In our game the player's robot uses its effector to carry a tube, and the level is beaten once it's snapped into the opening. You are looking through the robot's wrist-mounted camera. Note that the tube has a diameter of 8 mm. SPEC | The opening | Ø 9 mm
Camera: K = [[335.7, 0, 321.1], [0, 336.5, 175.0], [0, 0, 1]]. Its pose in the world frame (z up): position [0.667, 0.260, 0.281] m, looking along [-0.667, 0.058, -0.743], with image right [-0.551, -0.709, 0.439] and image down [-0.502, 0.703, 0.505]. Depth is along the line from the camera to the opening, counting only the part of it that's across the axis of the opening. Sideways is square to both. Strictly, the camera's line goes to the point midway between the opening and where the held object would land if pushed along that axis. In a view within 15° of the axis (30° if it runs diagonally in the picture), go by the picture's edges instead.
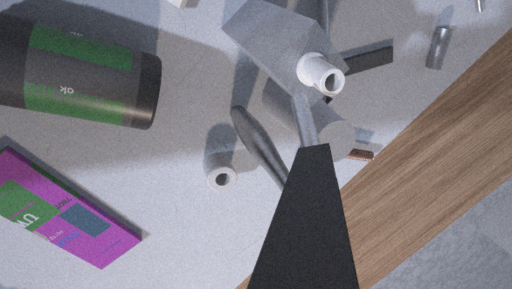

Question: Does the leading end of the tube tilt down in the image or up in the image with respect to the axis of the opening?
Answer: Up

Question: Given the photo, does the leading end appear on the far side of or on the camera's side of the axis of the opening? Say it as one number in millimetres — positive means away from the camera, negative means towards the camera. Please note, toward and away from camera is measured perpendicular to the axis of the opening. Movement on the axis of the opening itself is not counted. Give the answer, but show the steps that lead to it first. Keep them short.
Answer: Leading end at [299, 100], opening at [333, 82]
Gap along the axis ≈ 2.9 mm
Pushed straight in, it lands at [296, 97]
Its miss has a component of 21.1 px towards the camera
Scale that way ≈ 1.81 px/mm
Offset = 21.1 / 1.81 = 11.7 mm
=> -11.7

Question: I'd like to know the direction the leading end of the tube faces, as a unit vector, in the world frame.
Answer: [0.07, -0.35, -0.93]

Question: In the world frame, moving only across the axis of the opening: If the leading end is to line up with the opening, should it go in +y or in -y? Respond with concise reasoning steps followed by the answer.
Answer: Move down in the image ≈ -15.9 mm, along [-0.20, 0.98, 0.00]
Move away from the camera ≈ 11.7 mm, along [-0.98, -0.20, 0.00]
y: -15.9 × 0.98 + 11.7 × -0.2 = -17.9 mm
=> -y

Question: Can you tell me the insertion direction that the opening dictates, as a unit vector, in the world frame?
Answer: [0.00, 0.00, -1.00]
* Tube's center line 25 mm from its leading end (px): [308, 136]
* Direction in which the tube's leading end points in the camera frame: [-0.20, -0.76, 0.62]
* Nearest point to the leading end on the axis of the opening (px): [335, 84]
